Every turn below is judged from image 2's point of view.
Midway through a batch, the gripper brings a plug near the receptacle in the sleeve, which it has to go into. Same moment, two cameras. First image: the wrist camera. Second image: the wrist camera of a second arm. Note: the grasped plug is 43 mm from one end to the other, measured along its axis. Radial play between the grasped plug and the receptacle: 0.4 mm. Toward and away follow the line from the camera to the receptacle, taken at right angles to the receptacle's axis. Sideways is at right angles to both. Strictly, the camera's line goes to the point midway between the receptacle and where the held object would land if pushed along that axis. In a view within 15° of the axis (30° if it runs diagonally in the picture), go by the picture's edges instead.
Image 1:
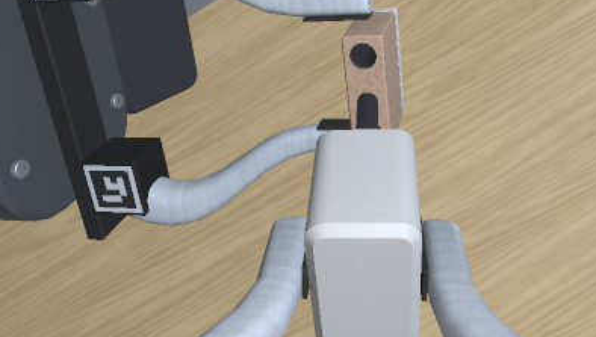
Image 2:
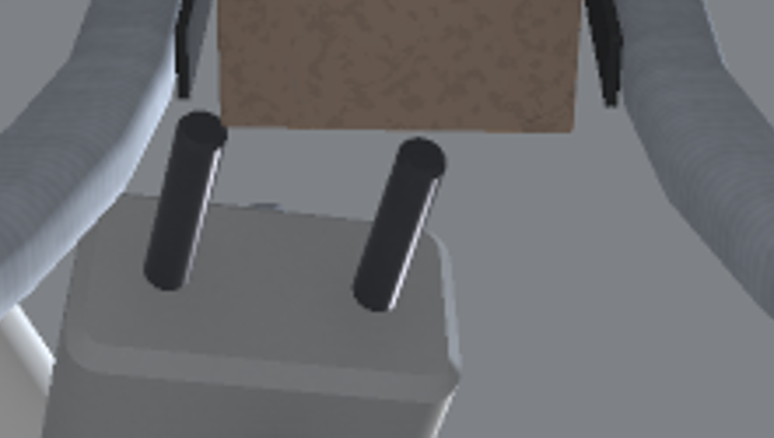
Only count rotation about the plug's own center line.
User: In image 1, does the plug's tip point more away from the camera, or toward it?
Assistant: away
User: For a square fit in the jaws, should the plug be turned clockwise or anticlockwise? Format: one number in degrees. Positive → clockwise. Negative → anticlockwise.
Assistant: -2
